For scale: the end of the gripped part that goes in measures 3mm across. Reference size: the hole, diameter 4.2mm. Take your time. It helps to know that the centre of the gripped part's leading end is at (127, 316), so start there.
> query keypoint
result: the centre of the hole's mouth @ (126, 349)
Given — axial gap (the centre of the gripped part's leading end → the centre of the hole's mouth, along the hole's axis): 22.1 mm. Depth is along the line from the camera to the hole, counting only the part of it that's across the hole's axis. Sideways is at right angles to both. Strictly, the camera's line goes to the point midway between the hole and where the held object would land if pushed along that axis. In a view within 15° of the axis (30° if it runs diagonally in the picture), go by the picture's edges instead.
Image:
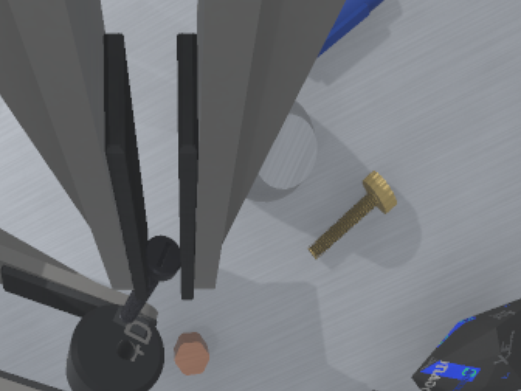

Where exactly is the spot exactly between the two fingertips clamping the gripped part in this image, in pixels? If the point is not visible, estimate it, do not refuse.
(164, 264)
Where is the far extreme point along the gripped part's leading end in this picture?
(131, 309)
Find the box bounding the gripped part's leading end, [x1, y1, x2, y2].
[119, 308, 135, 324]
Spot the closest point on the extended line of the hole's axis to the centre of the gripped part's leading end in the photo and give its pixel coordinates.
(144, 316)
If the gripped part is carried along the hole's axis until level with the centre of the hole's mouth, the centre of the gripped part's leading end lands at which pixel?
(111, 349)
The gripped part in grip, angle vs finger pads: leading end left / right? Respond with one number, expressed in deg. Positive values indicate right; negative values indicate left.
-17
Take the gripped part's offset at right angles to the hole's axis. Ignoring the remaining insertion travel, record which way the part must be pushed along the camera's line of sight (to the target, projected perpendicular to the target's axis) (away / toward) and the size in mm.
Away, 1.7 mm
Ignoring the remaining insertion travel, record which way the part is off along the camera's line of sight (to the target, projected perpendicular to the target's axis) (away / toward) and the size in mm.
Toward, 1.7 mm
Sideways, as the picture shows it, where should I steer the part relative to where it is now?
Further right
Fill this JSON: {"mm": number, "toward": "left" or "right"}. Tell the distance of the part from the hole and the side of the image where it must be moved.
{"mm": 2.8, "toward": "right"}
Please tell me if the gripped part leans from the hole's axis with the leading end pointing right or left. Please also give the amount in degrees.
2° left
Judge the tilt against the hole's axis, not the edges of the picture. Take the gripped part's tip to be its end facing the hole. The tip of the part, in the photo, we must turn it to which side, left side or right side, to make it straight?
right
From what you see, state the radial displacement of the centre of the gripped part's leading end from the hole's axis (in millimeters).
3.2
